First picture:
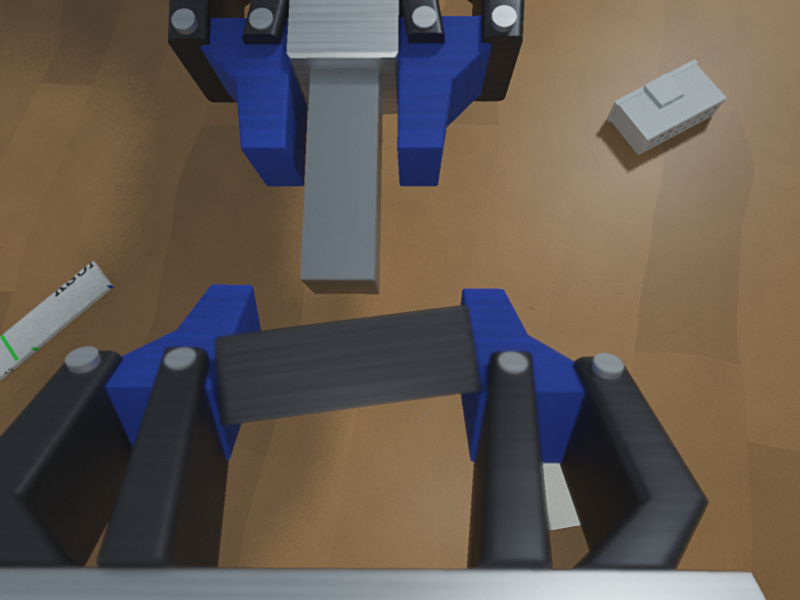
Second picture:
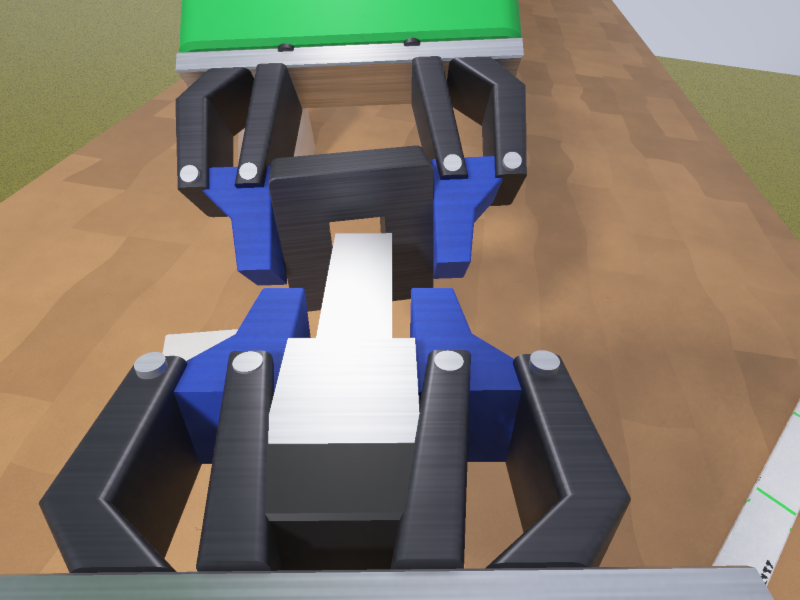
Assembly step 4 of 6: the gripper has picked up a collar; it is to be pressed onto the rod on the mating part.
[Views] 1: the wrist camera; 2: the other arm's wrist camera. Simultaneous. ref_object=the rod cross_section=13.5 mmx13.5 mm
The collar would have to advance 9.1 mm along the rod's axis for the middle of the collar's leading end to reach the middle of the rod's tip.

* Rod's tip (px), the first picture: x=342, y=287
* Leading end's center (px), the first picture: x=351, y=334
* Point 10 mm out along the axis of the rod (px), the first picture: x=340, y=338
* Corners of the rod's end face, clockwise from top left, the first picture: x=300, y=279, x=374, y=279, x=379, y=294, x=314, y=293
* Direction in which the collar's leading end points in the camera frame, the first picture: [-0.13, -0.98, 0.18]
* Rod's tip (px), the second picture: x=364, y=257
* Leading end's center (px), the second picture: x=359, y=244
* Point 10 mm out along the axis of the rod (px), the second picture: x=366, y=237
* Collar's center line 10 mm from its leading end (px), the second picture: x=355, y=226
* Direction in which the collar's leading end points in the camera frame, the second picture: [0.16, 0.58, -0.80]
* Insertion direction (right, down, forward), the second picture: [0.01, 0.59, -0.81]
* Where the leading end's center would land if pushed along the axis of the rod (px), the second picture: x=357, y=262
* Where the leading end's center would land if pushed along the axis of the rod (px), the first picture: x=352, y=288

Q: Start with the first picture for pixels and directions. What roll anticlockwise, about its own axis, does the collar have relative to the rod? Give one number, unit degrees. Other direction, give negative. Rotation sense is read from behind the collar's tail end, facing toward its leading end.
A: -3

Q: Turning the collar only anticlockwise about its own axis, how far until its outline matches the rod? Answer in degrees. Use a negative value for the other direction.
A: +3

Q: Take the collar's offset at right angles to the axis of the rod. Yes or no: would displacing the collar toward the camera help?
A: Yes

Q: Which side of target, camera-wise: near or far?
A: Far.

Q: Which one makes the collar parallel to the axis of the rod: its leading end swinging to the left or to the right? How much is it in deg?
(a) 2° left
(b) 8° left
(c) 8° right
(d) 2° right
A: c

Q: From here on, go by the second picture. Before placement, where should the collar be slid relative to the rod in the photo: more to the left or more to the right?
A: It should be slid more to the right.

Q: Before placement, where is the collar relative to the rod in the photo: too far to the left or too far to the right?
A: It's too far to the left.
